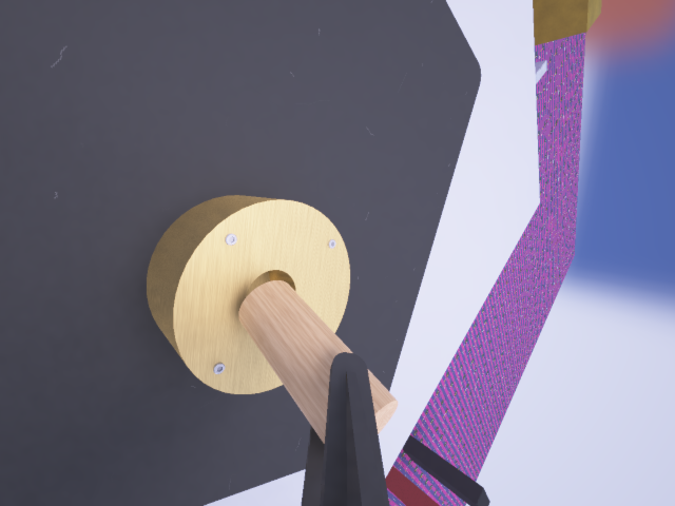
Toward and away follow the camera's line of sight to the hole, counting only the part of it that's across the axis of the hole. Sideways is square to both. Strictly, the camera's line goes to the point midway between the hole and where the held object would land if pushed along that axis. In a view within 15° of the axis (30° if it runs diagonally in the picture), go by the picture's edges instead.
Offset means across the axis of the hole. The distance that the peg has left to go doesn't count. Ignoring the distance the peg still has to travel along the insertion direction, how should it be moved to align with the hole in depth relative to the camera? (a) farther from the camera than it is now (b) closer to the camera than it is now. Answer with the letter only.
a
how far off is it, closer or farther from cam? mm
closer, 4 mm
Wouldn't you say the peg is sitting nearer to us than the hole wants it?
Yes
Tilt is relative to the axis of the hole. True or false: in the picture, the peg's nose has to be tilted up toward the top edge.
False
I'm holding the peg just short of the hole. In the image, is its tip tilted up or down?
Up
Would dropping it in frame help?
No
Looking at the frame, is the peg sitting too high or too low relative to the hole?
Too low
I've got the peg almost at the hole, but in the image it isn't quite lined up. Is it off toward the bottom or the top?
bottom
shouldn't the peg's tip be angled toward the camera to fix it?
no
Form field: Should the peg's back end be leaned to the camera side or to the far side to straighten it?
The back end should be leaned 13.5° to the camera side.
